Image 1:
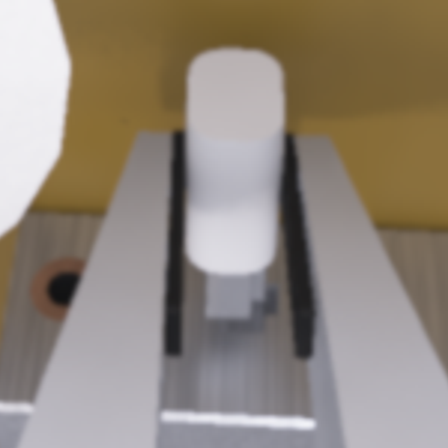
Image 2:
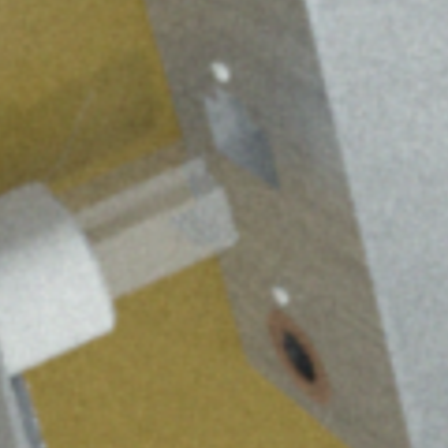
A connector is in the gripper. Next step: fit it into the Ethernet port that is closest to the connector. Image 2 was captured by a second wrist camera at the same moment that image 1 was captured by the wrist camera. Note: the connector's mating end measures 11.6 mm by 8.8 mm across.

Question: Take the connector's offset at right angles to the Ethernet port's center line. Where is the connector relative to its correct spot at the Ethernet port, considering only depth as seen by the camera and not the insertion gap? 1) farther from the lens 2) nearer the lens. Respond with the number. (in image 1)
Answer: 2
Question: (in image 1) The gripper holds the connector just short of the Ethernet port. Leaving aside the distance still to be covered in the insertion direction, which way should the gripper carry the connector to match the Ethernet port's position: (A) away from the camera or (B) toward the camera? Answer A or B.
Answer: A
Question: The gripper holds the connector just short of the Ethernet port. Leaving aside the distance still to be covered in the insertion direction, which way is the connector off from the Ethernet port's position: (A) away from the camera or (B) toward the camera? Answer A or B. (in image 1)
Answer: B
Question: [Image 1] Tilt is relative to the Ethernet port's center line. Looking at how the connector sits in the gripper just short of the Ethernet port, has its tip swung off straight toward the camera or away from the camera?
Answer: Its tip has swung 6° toward the camera.
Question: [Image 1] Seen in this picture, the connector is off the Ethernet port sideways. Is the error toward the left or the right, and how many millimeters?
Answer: Toward the left, 2 mm
